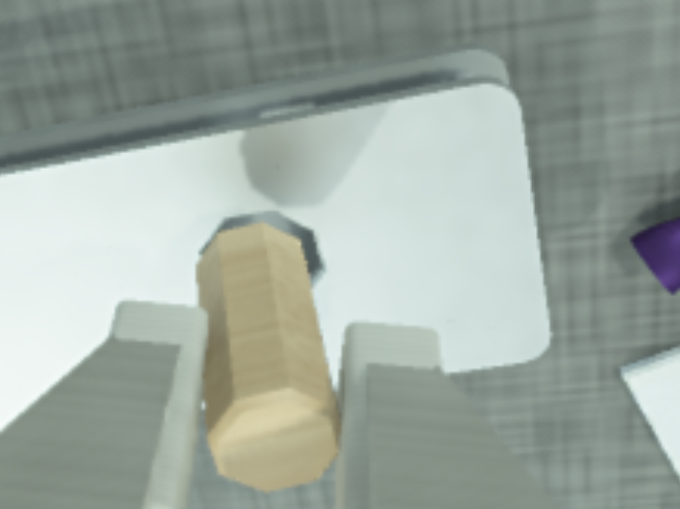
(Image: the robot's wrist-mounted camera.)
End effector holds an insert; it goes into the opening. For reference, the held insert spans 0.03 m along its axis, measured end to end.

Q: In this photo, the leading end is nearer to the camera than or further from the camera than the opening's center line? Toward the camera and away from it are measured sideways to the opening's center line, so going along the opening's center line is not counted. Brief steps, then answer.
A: Leading end at (251, 265), opening at (263, 261)
Gap along the axis ≈ 6.2 mm
Pushed straight in, it lands at (253, 235)
Its miss has a component of 25.9 px nearer to the camera
Scale that way ≈ 6.14 px/mm
Offset = 25.9 / 6.14 = 4.2 mm
Answer: Nearer
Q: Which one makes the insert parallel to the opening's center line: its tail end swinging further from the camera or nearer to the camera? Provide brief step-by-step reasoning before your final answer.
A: If it were straight, the insert would be seen about 38° from end-on
It's seen about 37° from end-on
Its tail end leans 38 - 37 = 1° nearer to the camera, so its leading end points further from the camera
Answer: Further
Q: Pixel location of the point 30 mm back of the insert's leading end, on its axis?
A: (278, 448)
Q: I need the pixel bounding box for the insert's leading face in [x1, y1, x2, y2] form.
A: [204, 225, 298, 302]
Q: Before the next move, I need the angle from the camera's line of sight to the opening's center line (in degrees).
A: 38 degrees
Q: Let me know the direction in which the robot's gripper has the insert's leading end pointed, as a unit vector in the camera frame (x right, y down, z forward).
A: [-0.06, -0.48, 0.87]
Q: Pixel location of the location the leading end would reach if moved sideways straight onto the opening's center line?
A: (261, 292)
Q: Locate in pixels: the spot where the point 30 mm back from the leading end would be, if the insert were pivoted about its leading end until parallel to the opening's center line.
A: (240, 454)
